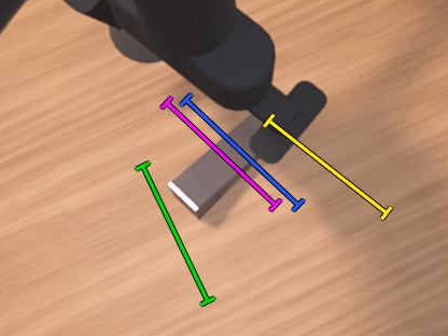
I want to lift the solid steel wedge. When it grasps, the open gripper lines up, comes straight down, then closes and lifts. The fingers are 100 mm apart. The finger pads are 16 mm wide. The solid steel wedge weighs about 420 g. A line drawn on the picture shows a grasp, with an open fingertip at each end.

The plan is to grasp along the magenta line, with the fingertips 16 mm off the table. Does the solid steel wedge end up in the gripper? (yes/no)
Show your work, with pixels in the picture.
Open fingertips: (166, 102) and (275, 205)
Way in: clear.
The fingers overlap it by 14 mm from their tips.
Width at the pads: 23 mm
Once gripped, the pads press on it head-on.
Weight: about 420 g
Center of mass: (221, 167), 6 mm horizontally from the middle of where it's gripped
The pads can hold that.
Answer: yes
